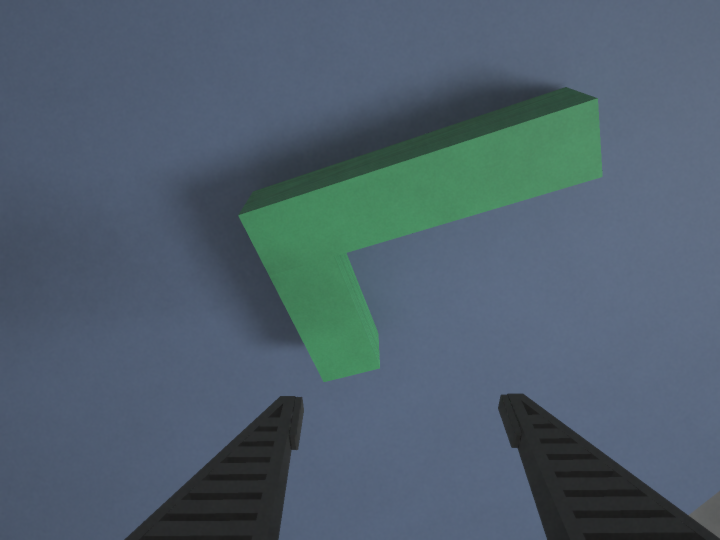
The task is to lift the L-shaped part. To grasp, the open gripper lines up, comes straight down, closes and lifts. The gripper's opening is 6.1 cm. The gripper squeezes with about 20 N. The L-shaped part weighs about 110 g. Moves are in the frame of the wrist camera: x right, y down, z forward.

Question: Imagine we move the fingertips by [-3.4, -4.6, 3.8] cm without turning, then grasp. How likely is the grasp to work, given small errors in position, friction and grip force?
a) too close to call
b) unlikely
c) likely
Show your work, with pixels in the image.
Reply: Open fingertips: [230, 259] and [383, 257]
Their height above the table: 1.6 cm
Way in: clear.
The fingers overlap it by 0.9 cm from their tips.
Width at the pads: 2.9 cm
Once gripped, the pads press on it about 15° from head-on.
Weight: about 110 g
Center of mass: [382, 228], 3.5 cm horizontally from the middle of where it's gripped
The pads can hold that.
Answer: c

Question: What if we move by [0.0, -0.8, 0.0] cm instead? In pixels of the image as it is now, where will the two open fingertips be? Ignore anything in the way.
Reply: [303, 376] and [498, 373]

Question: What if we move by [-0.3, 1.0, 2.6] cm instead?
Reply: [303, 408] and [467, 406]

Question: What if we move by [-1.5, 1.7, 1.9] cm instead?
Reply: [268, 433] and [440, 432]

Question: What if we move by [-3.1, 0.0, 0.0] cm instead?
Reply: [206, 403] and [400, 400]
